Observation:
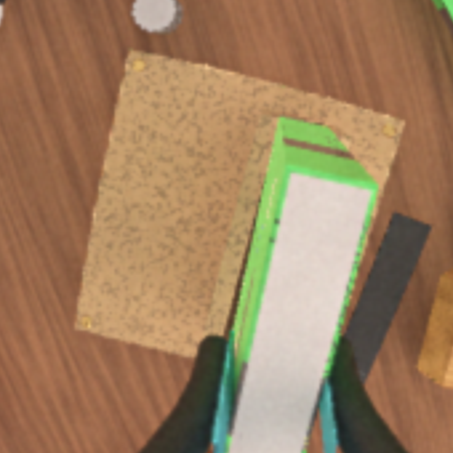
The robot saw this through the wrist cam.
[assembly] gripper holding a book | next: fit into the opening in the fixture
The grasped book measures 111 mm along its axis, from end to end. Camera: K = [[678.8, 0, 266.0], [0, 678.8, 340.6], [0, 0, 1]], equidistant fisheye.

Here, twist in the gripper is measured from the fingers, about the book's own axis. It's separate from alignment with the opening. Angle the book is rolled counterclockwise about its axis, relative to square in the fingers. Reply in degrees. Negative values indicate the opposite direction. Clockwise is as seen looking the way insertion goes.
-12
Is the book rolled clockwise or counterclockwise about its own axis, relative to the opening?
Counterclockwise
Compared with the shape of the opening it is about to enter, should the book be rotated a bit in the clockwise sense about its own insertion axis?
Yes
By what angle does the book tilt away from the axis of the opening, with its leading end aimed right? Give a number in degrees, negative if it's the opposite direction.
0
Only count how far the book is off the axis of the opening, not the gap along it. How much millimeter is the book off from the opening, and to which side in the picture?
2 mm to the right
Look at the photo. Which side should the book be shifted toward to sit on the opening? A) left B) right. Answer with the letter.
A
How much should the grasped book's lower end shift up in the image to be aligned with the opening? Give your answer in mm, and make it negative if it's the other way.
-11
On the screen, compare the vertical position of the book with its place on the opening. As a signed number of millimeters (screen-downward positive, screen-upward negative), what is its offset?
-11 mm
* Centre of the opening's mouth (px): (270, 255)
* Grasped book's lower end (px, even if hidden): (276, 233)
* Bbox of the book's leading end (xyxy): [234, 115, 323, 341]
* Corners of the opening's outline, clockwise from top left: (275, 138), (326, 152), (265, 361), (219, 350)
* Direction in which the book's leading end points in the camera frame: [0.01, -0.39, 0.92]
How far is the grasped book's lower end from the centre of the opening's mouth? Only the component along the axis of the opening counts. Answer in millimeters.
Can't tell exactly from this far: about 5 to 30 mm. A closer look would settle it.
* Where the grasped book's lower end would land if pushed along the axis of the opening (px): (276, 225)
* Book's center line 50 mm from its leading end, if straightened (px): (276, 281)
